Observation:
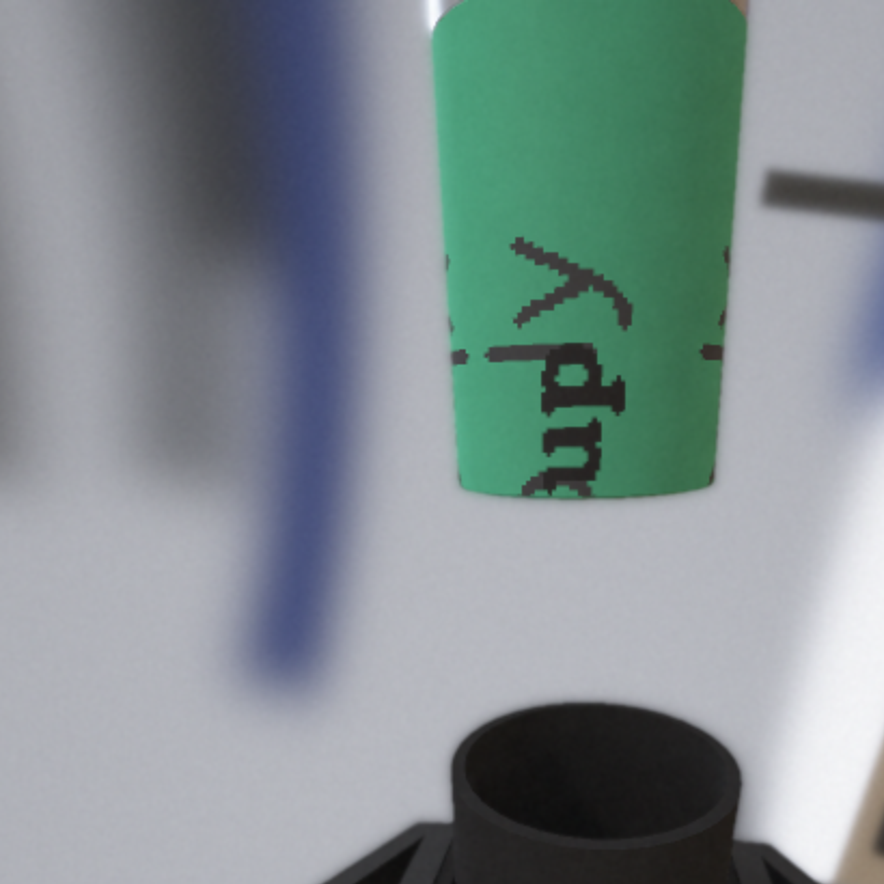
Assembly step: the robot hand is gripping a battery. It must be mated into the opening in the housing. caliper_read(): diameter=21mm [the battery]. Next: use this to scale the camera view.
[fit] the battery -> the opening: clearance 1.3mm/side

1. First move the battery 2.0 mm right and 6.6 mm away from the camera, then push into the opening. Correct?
No. That move goes the wrong way. Tilt the battery's tail end 2° right and 5° toward the camera, pivoting on its tip. Move the battery 2.0 mm right and 6.6 mm toward the camera. Then guide it straight in.
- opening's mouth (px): (595, 763)
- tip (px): (585, 487)
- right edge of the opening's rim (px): (726, 769)
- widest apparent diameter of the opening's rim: 264 px
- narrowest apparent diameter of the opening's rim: 132 px
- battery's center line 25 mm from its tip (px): (587, 100)
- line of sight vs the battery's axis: 84°
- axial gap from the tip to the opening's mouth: 22.5 mm
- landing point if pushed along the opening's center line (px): (575, 728)
